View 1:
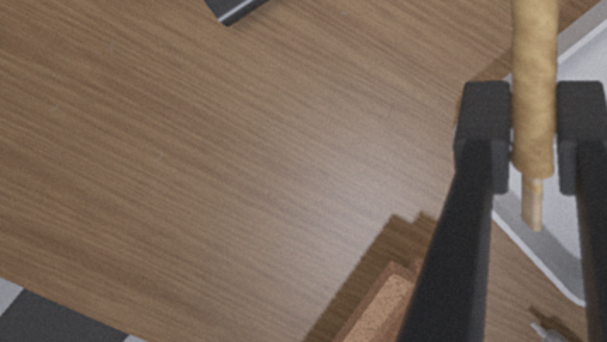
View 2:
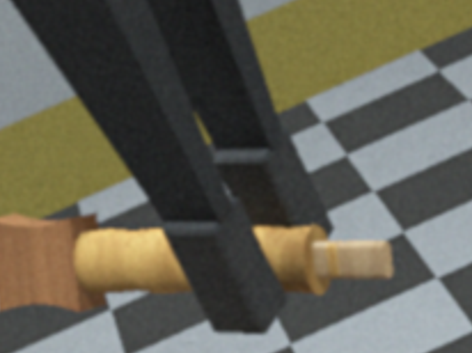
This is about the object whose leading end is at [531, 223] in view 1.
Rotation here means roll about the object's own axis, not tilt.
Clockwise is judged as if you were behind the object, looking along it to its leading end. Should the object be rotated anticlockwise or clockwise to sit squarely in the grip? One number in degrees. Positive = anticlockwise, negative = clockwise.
-32
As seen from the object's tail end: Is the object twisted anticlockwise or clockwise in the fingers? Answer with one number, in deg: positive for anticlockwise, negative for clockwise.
32
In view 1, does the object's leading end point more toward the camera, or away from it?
away
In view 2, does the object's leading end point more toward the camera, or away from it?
toward
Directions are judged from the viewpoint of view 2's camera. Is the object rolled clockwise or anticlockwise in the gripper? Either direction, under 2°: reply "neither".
clockwise
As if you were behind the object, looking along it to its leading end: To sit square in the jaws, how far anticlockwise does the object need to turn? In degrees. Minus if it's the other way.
-32
